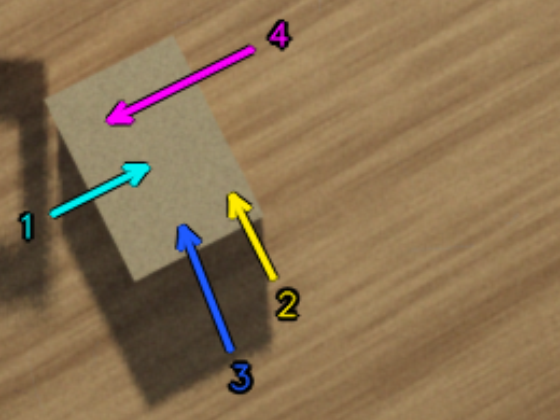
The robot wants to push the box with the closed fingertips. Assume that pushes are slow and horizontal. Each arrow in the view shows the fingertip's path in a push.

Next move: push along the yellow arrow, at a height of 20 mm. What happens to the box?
It slides, and turns counterclockwise by about 10° (seen from above).
